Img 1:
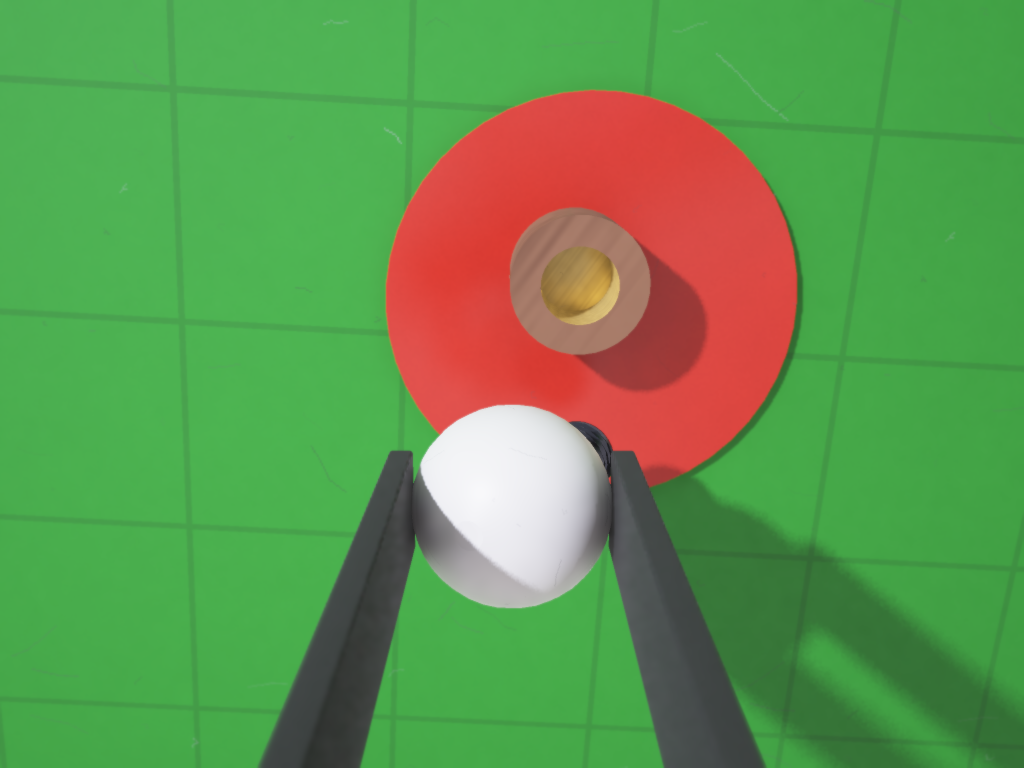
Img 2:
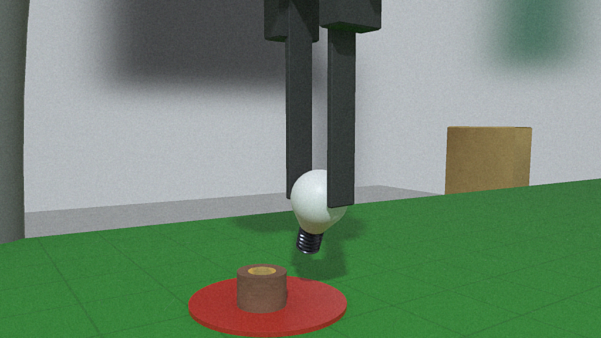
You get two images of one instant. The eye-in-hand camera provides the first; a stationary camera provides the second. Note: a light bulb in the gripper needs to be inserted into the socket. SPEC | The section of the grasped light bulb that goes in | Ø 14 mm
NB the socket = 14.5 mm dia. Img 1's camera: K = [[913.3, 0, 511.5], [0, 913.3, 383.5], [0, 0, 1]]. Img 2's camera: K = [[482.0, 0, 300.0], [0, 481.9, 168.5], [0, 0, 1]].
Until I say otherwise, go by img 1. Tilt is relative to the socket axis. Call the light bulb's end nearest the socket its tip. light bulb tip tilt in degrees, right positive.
23

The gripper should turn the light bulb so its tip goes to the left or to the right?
So the tip goes to the left.

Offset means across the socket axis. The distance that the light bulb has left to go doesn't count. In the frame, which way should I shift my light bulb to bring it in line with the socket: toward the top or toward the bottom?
top

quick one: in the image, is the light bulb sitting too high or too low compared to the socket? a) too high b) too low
b

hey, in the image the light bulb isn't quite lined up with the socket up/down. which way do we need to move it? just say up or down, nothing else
up

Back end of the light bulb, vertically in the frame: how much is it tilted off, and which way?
5°, up

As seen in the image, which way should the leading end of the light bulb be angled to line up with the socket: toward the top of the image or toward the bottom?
top

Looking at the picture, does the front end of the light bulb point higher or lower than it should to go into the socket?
lower
